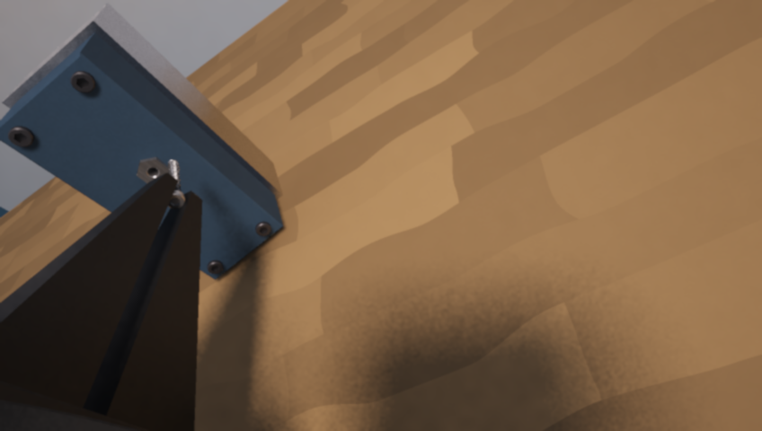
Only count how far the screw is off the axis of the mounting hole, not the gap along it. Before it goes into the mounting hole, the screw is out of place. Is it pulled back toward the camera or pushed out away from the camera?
Pulled back

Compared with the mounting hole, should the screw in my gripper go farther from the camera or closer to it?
It should go farther from the camera.

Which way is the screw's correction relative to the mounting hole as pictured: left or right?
Left

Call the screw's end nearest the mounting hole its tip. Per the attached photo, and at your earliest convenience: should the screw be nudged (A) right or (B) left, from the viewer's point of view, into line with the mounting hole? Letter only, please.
B

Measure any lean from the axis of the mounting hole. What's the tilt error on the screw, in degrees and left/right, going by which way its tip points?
3° left

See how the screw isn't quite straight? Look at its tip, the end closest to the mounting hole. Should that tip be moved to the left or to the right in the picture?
Right

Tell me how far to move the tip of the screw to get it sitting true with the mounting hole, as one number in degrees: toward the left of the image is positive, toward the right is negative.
-3°

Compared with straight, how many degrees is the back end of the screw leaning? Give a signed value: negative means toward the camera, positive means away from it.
-3°
